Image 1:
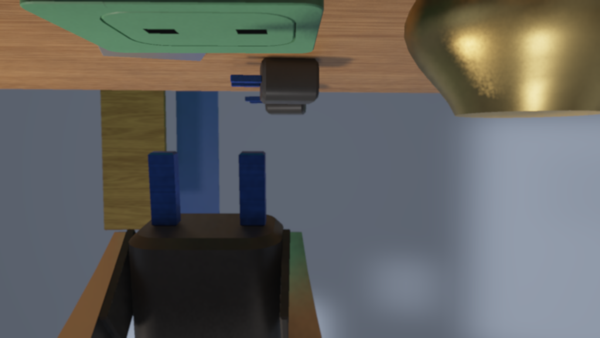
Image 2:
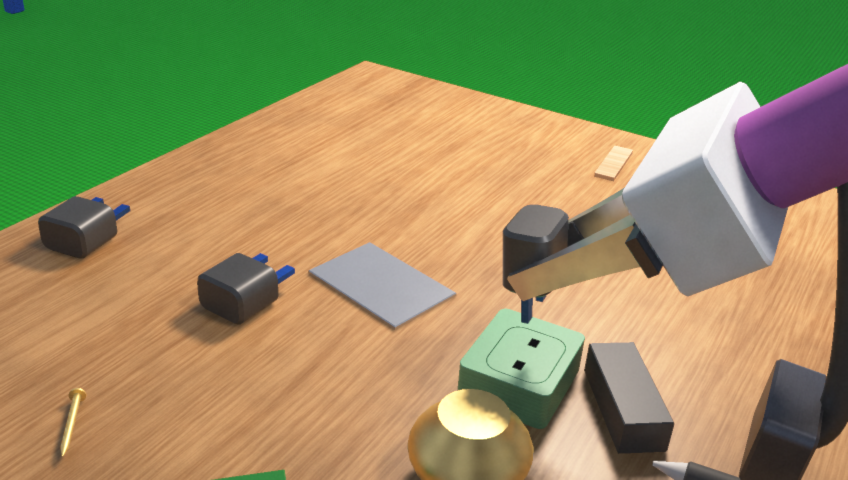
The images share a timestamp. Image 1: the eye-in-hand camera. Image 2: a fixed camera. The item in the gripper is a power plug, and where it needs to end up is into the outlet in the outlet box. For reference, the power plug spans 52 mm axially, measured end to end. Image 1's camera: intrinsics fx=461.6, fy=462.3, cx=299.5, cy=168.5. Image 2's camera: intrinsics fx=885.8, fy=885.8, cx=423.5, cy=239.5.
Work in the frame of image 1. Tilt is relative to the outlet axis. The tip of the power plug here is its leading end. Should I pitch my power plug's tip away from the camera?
Yes.
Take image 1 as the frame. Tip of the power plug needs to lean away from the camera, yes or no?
Yes
